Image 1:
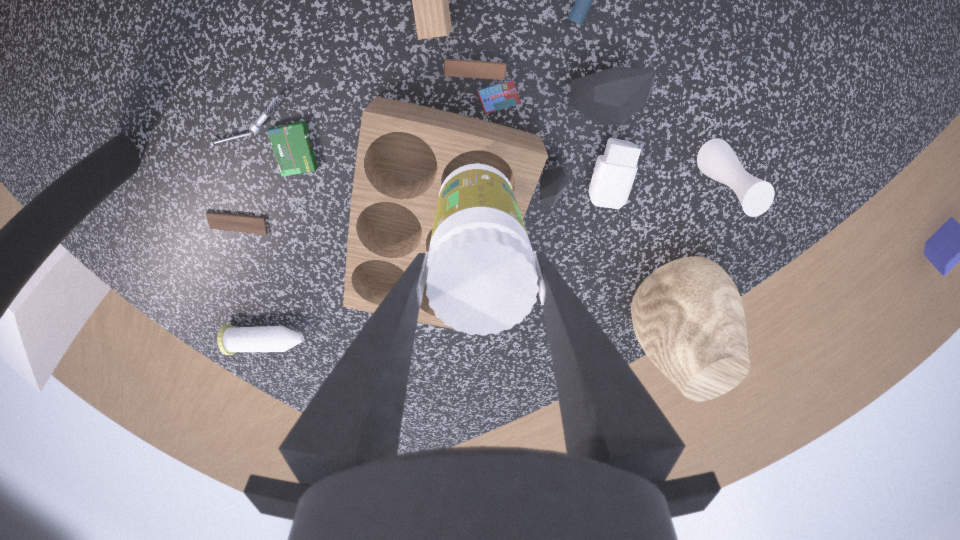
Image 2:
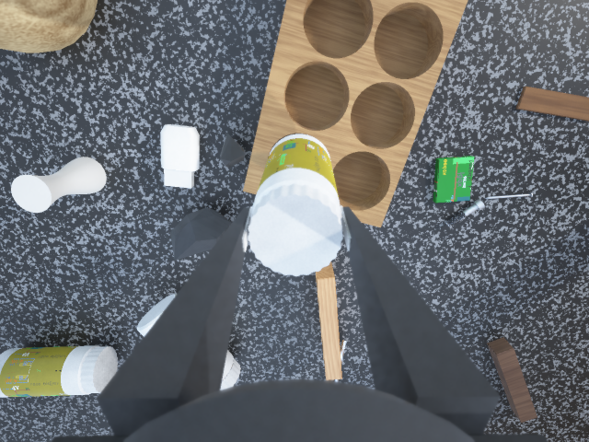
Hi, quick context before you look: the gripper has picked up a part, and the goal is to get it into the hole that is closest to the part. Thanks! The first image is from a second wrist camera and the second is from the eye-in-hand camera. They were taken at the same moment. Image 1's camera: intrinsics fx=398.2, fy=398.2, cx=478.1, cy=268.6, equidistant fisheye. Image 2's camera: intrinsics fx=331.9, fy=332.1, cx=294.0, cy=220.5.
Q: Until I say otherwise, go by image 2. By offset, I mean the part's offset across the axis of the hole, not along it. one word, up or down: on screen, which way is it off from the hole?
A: up
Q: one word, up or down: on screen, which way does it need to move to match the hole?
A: down
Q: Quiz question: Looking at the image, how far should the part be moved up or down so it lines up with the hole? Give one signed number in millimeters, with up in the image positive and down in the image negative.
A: -2.5 mm
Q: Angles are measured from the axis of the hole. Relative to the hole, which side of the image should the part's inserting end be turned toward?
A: Left
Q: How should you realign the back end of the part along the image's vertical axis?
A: Tilt it up
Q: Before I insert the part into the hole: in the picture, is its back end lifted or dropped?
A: Dropped
